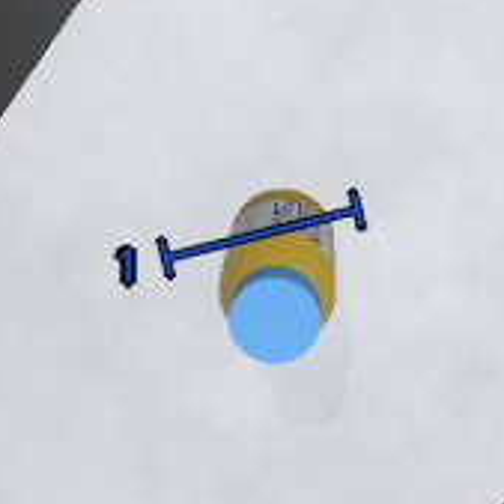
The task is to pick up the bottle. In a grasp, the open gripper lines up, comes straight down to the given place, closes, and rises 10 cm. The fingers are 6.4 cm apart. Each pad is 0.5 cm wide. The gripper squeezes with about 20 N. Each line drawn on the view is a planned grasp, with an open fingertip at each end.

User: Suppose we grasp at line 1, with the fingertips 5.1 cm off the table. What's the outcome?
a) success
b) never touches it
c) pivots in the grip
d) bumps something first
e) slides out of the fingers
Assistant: e
